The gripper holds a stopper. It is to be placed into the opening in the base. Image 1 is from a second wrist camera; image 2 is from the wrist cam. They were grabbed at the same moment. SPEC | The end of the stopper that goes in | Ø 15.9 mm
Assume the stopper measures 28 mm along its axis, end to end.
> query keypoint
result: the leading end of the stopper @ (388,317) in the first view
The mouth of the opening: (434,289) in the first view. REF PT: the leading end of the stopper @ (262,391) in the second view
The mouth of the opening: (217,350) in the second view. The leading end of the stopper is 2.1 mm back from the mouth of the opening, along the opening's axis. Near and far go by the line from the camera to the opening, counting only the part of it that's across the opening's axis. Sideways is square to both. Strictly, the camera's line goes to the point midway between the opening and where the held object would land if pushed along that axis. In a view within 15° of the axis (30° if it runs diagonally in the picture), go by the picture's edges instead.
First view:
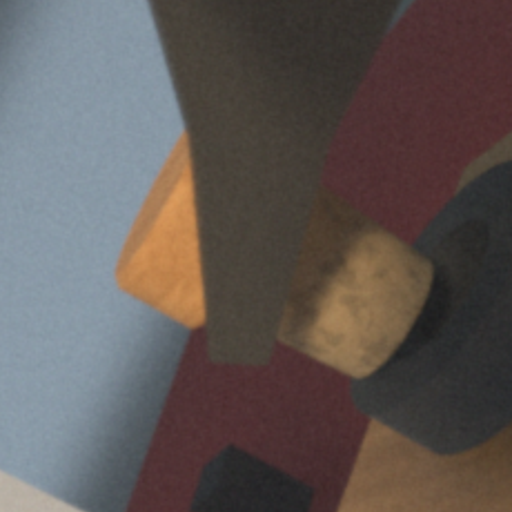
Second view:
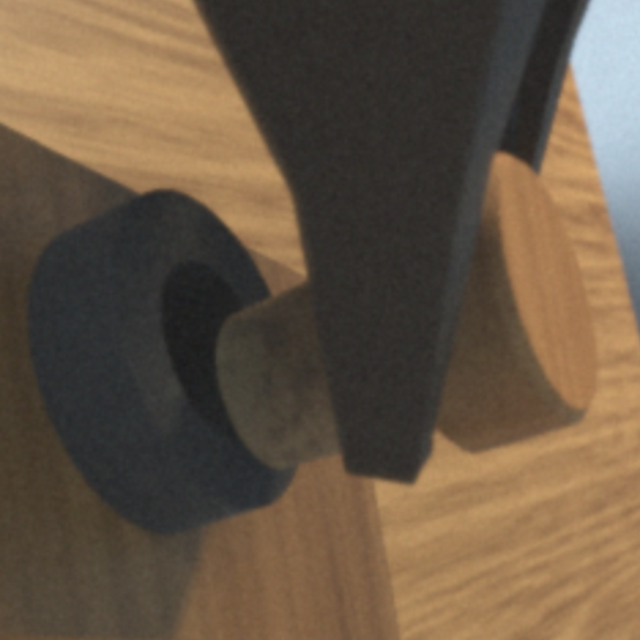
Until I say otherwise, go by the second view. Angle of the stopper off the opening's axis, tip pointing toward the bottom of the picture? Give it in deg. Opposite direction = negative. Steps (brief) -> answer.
Tip at (262,391)
20 mm back along its center line: (459,320)
If it were straight, that would be at (459,320)
The difference has a component of 0.0 px toward the top of the picture
At about 12.18 px/mm, that's 0.0 / 12.18 = 0.0 mm
Its tail end leans asin(0.0 / 20) = 0° that way
Final answer: 0
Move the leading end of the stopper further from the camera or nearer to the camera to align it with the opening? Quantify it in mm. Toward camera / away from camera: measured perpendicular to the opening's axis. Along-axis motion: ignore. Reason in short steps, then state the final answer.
The second view: tip at (262,391), opening at (217,350)
The first view: tip at (388,317), opening at (434,289)
Let g be the gap along the axis, d the offset away from the second view's camera, and s the offset downward in the second view
s ≈ 4.8 mm
In the second view it looks 2.6 mm out along the axis: 0.87 g + 0.49 d - 0.01 s = 2.6
In the first view it looks 2.5 mm out along the axis: 0.94 g - 0.29 d + 0.19 s = 2.5
Solving: g = 2.2 mm, d = 1.6 mm
Final answer: 1.6 mm nearer
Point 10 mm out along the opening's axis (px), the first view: (356,242)
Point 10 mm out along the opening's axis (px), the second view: (310,314)
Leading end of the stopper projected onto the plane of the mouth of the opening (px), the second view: (243,398)
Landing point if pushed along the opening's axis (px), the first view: (404,327)
